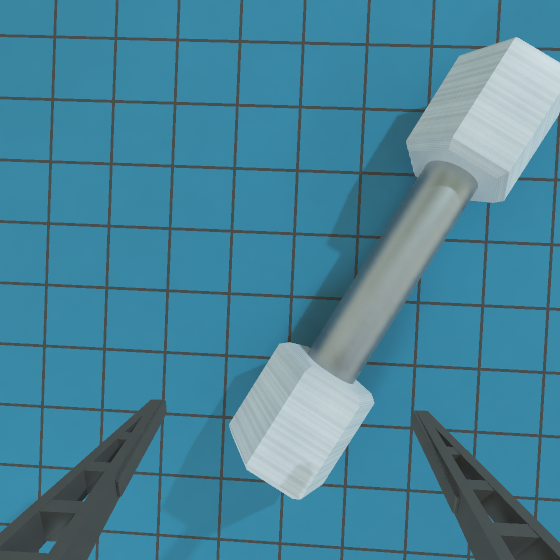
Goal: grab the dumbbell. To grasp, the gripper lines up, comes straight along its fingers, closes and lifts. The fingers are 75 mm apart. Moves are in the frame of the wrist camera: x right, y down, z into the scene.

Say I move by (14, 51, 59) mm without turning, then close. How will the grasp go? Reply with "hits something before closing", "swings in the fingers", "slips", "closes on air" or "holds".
slips
